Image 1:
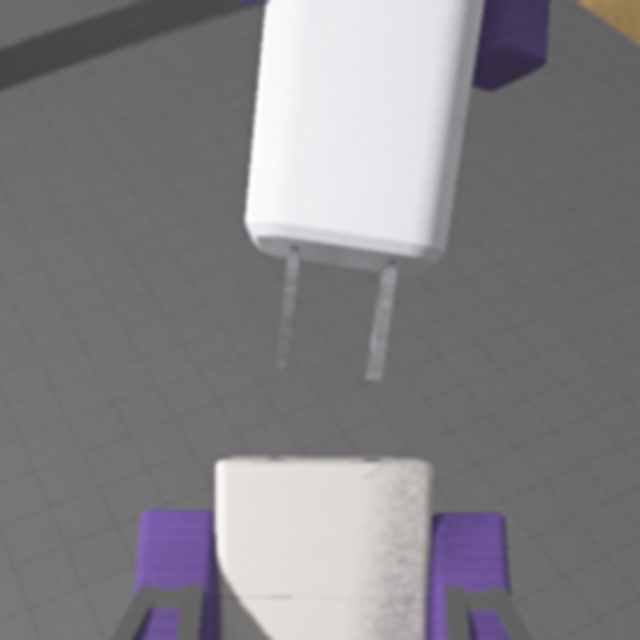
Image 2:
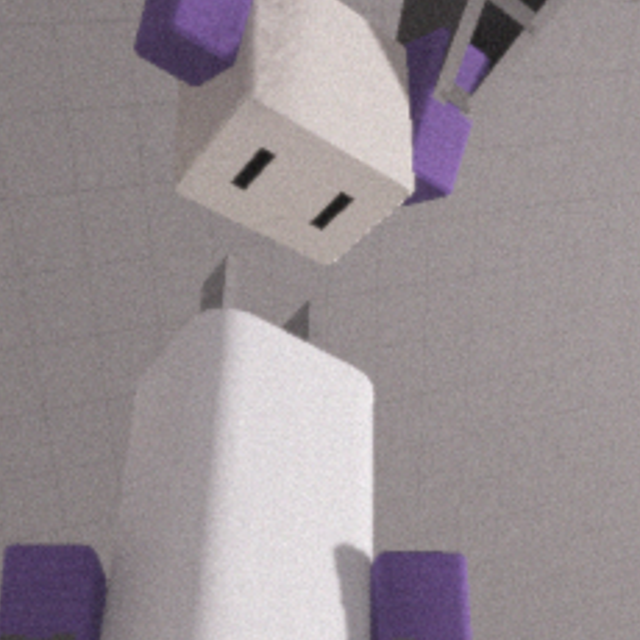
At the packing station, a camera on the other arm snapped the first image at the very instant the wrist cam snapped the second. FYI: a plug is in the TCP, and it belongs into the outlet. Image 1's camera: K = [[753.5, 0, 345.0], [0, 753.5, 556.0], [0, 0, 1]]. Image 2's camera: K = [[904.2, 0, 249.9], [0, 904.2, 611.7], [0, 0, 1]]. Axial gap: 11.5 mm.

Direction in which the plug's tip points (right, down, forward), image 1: [-0.13, 0.96, 0.24]
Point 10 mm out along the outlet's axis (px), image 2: (293, 255)
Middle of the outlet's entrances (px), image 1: (325, 460)
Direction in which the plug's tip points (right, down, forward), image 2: [0.06, -0.90, 0.43]
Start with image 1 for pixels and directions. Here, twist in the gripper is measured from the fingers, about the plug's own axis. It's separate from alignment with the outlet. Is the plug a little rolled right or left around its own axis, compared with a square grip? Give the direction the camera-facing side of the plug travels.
Left
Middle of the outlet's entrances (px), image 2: (293, 191)
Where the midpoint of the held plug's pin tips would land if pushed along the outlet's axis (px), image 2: (262, 220)
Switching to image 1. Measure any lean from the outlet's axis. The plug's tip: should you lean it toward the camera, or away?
toward
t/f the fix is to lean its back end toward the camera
false
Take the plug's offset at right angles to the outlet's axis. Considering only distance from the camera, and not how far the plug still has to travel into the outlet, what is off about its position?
It is too far from the camera
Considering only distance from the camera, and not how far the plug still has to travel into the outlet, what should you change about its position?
Move it closer to the camera
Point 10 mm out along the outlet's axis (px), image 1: (325, 382)
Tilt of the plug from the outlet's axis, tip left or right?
Left
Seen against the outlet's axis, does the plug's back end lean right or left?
Right
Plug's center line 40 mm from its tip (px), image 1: (368, 49)
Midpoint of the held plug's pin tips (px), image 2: (261, 291)
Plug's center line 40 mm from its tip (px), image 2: (240, 557)
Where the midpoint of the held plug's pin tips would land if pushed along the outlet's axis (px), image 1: (327, 458)
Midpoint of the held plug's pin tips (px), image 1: (328, 374)
